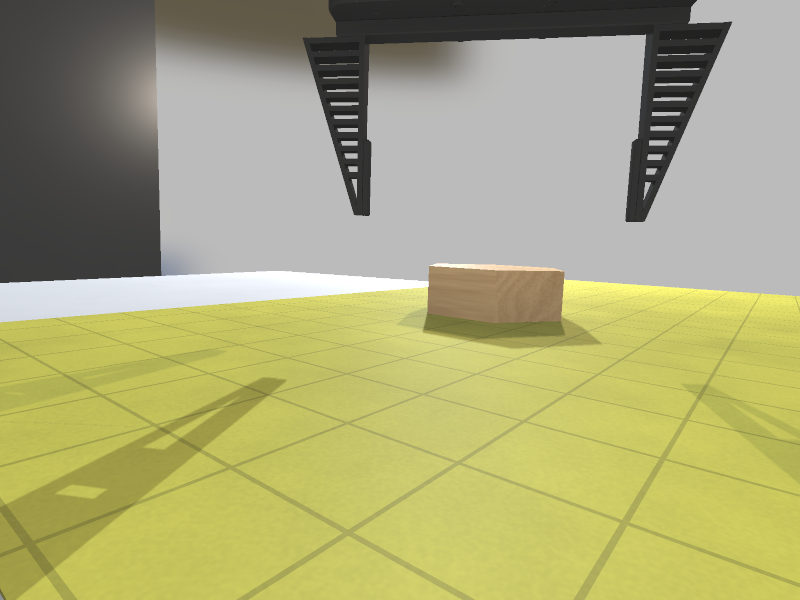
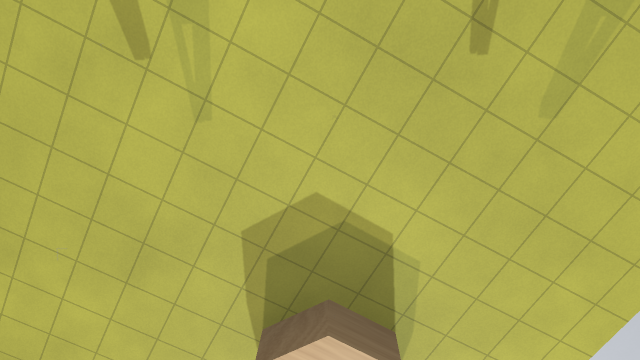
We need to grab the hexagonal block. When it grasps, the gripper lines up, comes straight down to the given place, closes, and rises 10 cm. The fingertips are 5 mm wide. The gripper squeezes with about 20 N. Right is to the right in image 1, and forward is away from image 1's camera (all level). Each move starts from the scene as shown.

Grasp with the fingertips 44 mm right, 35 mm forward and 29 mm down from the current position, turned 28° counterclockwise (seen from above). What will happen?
A finger hits the hexagonal block on the way in.

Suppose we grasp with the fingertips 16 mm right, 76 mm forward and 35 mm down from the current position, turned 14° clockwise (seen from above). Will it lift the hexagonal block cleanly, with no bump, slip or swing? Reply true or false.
false

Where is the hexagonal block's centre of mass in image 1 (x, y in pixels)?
[493, 289]
